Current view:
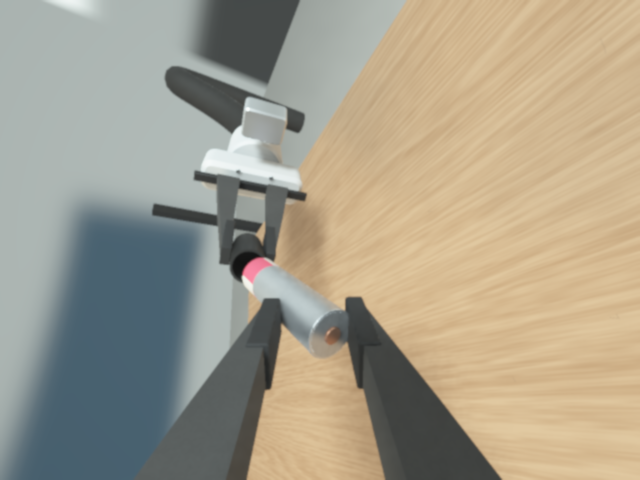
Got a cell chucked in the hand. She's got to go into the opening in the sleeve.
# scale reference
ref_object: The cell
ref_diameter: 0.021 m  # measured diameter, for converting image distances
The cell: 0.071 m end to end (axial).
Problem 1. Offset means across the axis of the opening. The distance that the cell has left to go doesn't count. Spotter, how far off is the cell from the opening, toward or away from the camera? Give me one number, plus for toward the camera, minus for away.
+2.9 mm

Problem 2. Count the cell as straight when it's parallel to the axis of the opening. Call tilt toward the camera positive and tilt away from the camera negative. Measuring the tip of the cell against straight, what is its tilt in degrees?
+3°

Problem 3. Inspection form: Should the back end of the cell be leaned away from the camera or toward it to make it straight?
The back end should be leaned 3° toward the camera.

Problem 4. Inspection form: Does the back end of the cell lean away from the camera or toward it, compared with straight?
The back end leans 3° away from the camera.

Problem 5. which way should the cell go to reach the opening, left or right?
left

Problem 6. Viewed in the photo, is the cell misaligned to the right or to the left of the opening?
Right

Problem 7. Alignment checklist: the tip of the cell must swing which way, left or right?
right

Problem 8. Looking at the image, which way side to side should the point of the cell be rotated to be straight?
Right
